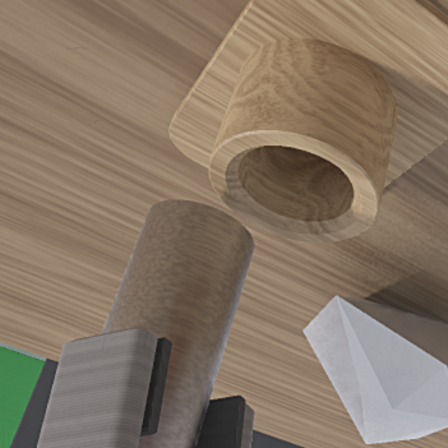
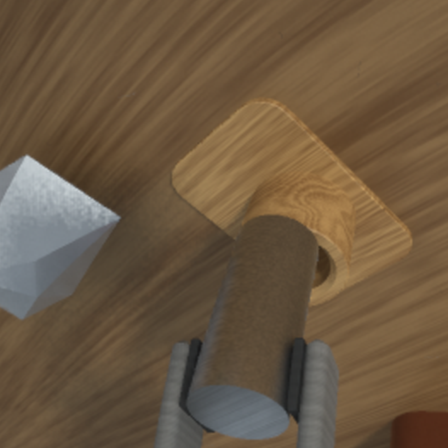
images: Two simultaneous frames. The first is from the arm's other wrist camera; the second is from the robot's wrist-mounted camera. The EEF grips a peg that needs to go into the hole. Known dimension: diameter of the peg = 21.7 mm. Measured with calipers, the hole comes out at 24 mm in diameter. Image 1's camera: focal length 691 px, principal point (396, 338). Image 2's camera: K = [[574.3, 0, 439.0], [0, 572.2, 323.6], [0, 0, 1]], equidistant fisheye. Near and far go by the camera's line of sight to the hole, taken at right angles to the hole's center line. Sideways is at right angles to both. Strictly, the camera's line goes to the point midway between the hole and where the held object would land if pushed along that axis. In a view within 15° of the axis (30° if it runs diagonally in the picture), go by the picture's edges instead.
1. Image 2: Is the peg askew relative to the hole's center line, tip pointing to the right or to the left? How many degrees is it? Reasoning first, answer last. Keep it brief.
Tip at (277, 246)
30 mm back along its center line: (254, 338)
If it were straight, that would be at (254, 339)
The difference has a component of 0.3 px to the left
At about 4.42 px/mm, that's 0.3 / 4.42 = 0.1 mm
Its rear end leans asin(0.1 / 30) = 0° that way
=> 0°
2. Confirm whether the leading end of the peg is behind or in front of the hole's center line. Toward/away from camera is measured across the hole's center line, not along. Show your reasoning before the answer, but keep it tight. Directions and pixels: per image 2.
Image 2: tip at (277, 246), hole at (289, 268)
Image 1: tip at (201, 233), hole at (294, 193)
Let g be the gap along the axis, d the offset away from image 2's camera, and s the offset to the right in image 2
s ≈ -4.6 mm
In image 2 it looks -4.9 mm out along the axis: 0.73 g + 0.68 d + 0.01 s = -4.9
In image 1 it looks -15.7 mm across the axis (right is positive): 0.97 d - 0.25 s = -15.7
Solving: g = 9.5 mm, d = -17.4 mm
=> In front
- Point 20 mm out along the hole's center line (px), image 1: (271, 277)
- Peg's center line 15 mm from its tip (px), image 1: (179, 297)
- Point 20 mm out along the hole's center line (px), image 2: (277, 321)
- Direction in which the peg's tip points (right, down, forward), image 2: [-0.01, -0.77, 0.64]
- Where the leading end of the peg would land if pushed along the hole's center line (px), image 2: (284, 222)
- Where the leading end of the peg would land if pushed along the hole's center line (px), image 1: (214, 195)
